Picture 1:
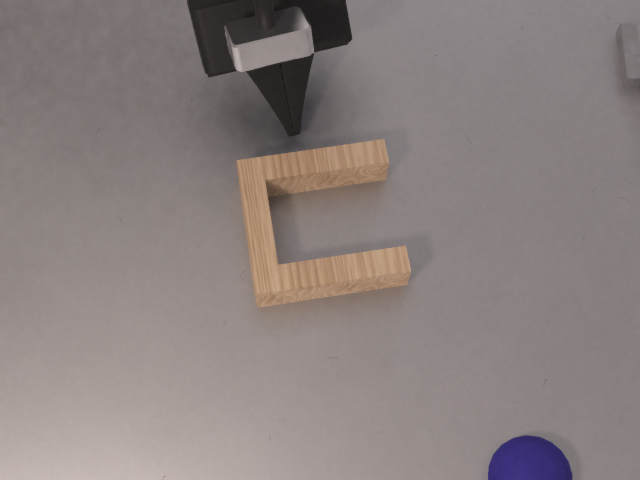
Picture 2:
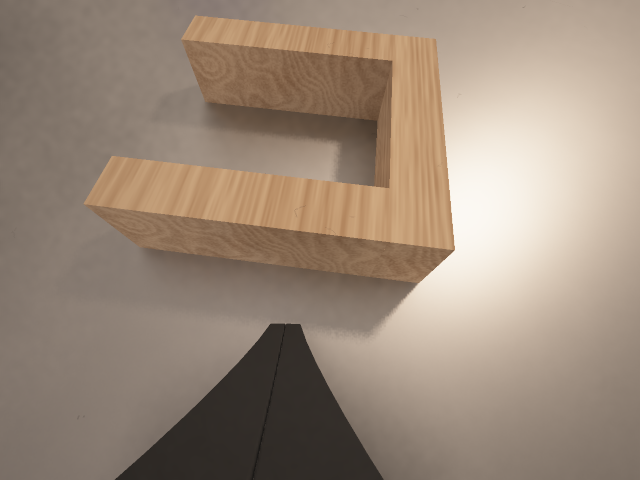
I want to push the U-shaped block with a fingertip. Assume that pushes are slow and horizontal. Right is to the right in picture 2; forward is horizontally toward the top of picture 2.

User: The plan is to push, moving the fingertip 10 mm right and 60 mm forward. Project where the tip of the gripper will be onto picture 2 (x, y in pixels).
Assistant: (314, 190)

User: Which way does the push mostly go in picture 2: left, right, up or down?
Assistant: up

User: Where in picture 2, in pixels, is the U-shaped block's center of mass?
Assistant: (321, 139)

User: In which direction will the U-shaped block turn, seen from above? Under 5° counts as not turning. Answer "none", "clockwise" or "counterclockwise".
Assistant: none

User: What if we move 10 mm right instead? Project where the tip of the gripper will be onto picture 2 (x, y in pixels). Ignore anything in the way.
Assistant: (313, 329)

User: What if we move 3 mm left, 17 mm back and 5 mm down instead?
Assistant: (275, 386)
